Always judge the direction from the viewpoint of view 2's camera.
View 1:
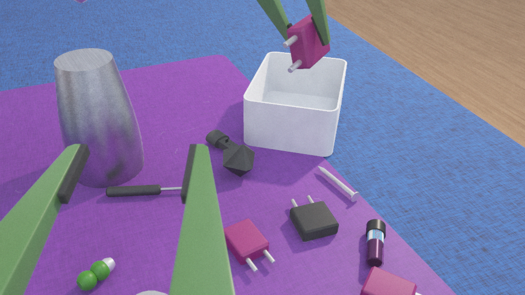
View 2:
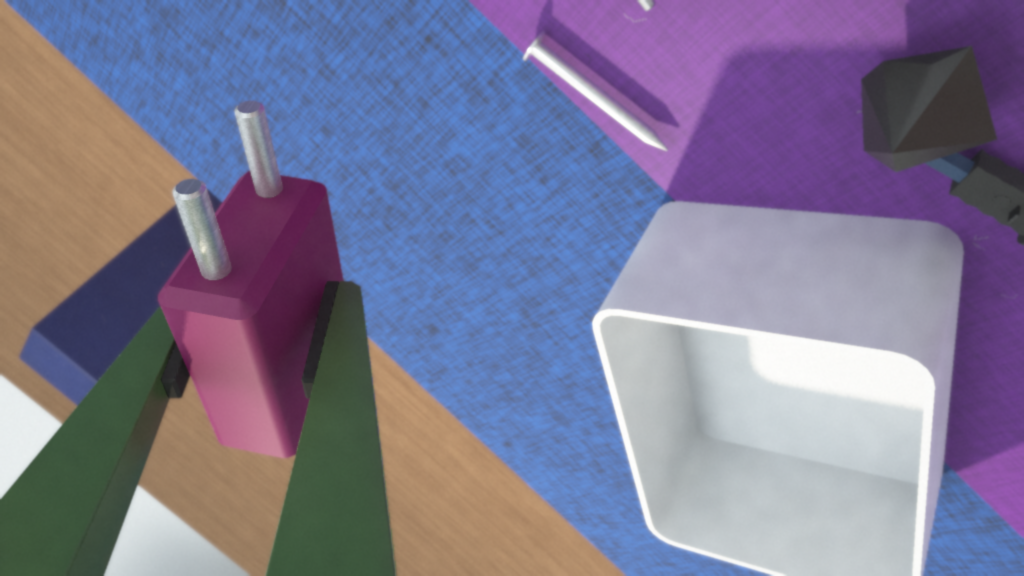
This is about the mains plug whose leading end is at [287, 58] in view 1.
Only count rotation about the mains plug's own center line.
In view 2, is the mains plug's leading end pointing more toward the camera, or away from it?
Toward

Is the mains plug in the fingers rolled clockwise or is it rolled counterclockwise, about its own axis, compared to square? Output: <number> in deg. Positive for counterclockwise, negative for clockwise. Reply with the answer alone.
-13

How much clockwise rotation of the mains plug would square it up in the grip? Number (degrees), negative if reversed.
-13
